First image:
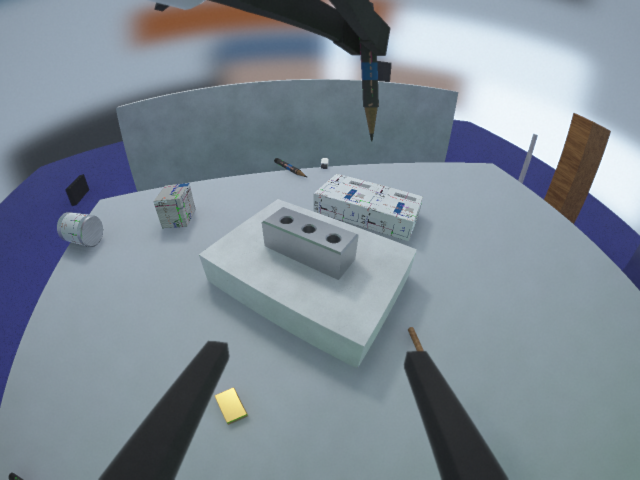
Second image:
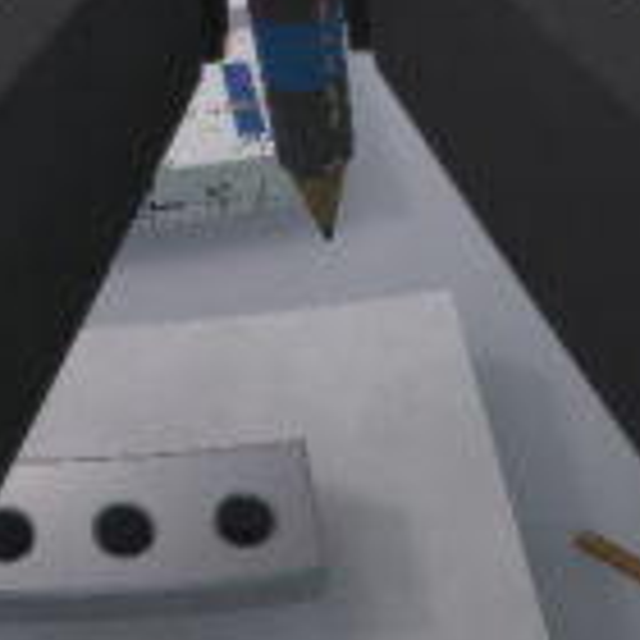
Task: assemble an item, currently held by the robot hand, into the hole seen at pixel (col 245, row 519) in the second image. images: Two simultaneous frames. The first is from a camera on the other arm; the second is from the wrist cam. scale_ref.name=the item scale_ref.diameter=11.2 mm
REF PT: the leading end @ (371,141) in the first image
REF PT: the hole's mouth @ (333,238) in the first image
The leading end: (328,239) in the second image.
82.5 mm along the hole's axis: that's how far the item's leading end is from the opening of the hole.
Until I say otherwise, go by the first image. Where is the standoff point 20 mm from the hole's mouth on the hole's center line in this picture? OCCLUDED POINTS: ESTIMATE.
(334,218)
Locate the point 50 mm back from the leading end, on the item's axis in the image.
(369,73)
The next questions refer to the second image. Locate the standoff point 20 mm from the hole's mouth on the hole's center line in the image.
(245,492)
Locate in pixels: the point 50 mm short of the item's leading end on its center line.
(298,33)
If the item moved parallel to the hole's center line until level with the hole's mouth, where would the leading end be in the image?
(306,425)
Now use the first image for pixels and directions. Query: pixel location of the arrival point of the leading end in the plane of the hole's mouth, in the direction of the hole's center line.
(360,232)
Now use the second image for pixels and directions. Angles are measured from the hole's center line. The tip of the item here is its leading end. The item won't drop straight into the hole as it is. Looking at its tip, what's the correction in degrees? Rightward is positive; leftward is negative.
-7°
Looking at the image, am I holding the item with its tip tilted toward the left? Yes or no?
No
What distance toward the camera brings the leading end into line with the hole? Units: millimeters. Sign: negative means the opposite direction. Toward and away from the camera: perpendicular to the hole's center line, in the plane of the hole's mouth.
23.3
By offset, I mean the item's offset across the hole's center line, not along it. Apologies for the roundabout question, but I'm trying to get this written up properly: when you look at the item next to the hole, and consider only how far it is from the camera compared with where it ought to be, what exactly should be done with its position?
Move it closer to the camera
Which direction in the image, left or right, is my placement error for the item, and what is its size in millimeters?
Right, 11.5 mm
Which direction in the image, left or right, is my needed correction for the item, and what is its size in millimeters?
Left, 11.5 mm
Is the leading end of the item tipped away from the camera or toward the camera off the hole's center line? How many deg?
0°
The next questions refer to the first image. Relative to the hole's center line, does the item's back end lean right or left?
Left
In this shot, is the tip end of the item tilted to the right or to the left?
It's tilted to the right.
